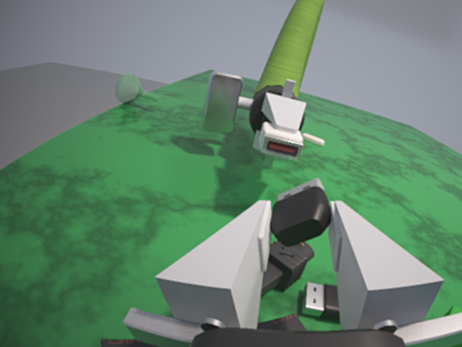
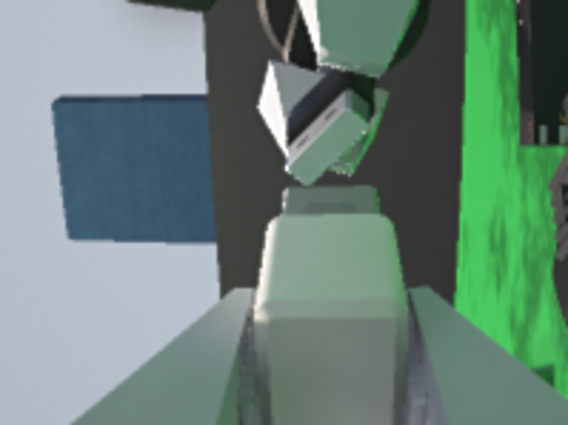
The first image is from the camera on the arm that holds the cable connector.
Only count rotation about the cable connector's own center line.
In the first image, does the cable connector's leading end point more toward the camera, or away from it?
Away
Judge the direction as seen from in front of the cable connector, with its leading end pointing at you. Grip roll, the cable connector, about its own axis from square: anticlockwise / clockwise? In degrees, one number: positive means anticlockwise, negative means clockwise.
-27
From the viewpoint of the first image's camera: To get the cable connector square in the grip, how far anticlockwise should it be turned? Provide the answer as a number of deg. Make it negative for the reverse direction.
-27
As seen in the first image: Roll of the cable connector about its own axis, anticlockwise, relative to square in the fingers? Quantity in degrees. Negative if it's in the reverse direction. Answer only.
27
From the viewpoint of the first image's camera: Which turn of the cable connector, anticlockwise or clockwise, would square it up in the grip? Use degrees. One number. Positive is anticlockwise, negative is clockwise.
-27
